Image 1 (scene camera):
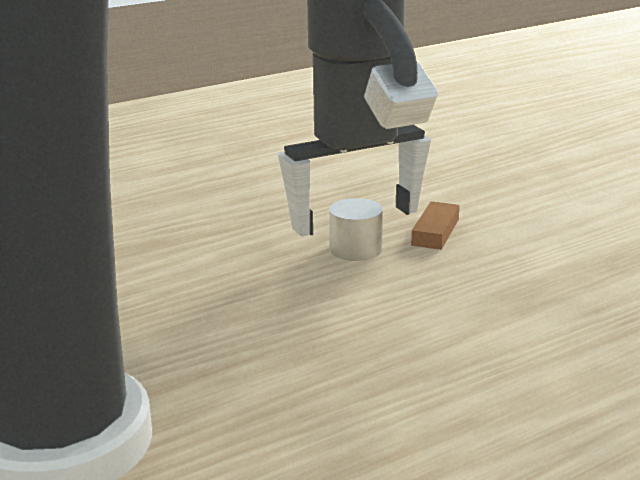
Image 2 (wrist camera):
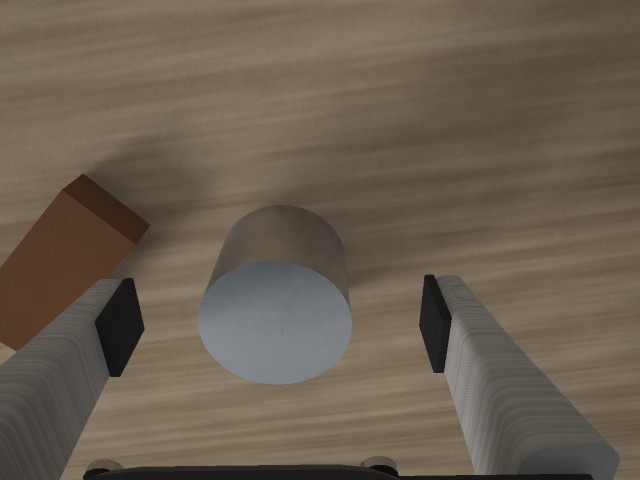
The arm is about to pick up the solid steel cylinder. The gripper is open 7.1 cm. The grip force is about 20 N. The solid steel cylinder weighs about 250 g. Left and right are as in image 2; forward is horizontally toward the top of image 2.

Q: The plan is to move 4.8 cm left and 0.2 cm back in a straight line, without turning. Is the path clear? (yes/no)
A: no
